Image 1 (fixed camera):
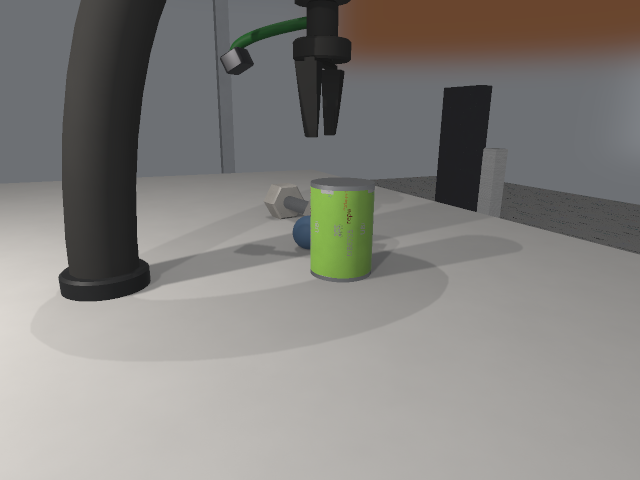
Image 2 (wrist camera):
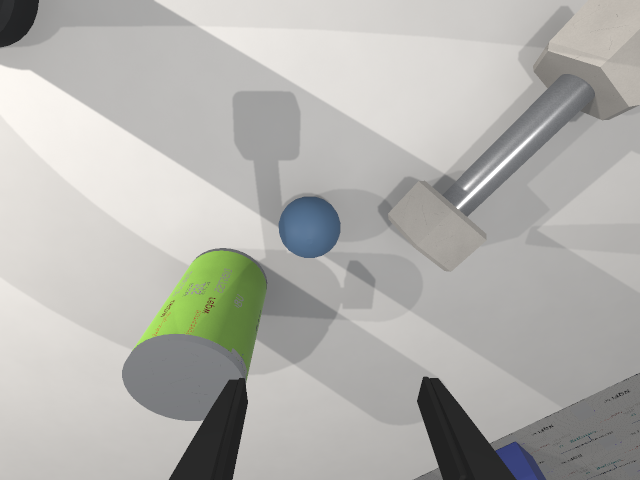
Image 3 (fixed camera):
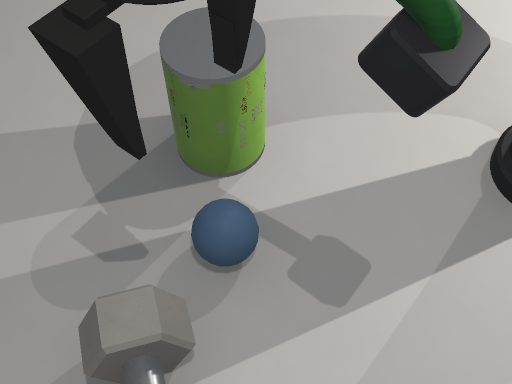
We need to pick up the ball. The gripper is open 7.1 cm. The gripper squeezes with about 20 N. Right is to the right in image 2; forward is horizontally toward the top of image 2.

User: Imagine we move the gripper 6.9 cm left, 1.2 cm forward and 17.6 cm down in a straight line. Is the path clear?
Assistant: No.
